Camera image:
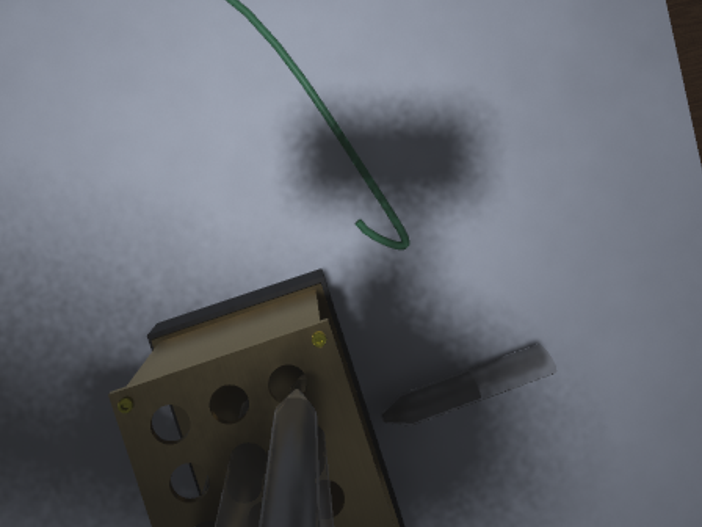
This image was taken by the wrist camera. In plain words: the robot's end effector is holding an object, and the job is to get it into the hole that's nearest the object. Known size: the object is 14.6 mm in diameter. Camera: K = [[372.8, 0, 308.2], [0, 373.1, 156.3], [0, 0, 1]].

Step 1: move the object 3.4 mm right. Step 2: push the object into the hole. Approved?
No. That move goes the wrong way. Move the object 3.4 mm left. Then guide it straight in.
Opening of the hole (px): (287, 384)
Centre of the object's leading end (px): (296, 394)
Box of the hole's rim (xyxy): [268, 364, 307, 404]
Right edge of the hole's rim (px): (307, 384)
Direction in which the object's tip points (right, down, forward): [0.00, 0.00, 1.00]
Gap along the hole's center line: 6.1 mm
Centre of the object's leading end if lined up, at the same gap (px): (287, 394)
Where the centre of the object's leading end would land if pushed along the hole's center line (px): (296, 384)
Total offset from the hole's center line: 3.4 mm
